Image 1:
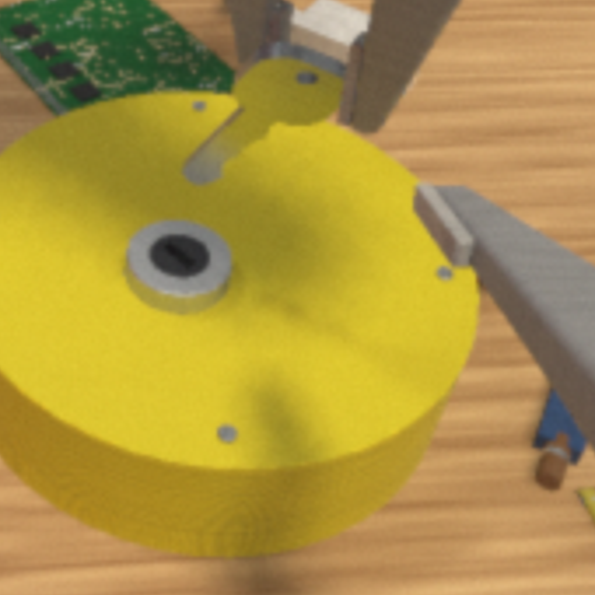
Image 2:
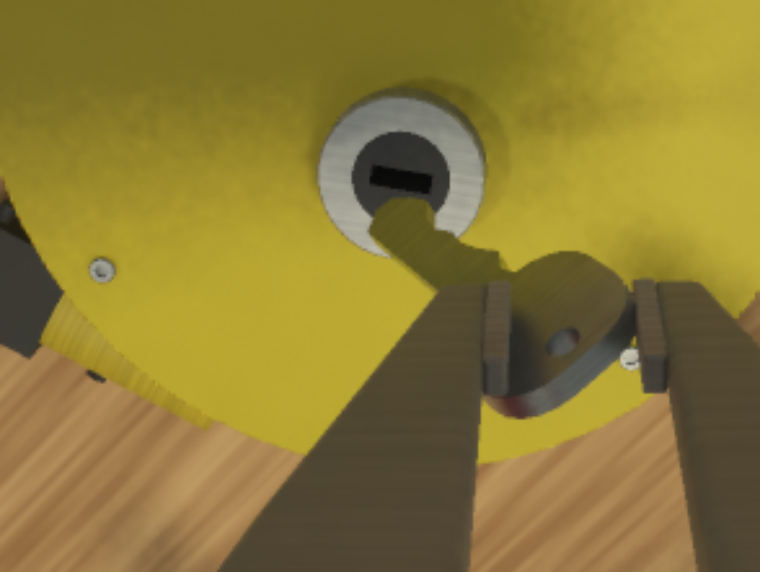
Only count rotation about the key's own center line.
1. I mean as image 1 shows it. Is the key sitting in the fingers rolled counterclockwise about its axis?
yes
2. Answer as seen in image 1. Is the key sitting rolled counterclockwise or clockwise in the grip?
counterclockwise
